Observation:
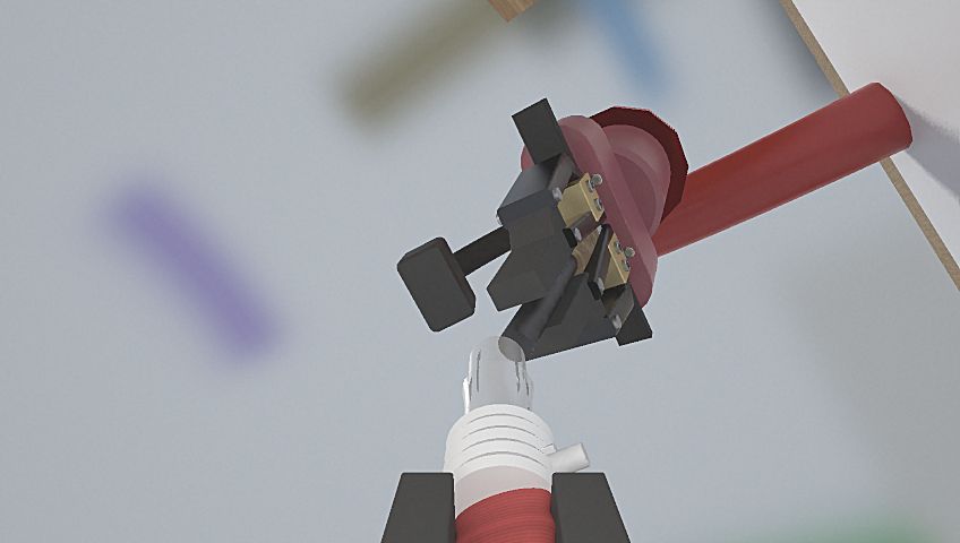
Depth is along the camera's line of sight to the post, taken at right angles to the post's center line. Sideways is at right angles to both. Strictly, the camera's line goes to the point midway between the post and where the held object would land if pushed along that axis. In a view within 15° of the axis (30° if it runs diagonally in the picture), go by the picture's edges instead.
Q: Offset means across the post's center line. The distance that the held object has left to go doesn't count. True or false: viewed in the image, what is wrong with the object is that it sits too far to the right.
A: False
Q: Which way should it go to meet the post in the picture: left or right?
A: Right
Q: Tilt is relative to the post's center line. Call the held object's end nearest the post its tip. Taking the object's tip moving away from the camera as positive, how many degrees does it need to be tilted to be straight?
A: -10.0°
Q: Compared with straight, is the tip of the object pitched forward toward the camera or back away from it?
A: The tip is pitched back away from the camera.
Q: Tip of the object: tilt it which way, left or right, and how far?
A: 17.7° to the right
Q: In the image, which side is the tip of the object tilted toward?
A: Left
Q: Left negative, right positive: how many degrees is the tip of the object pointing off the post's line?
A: -17.7°
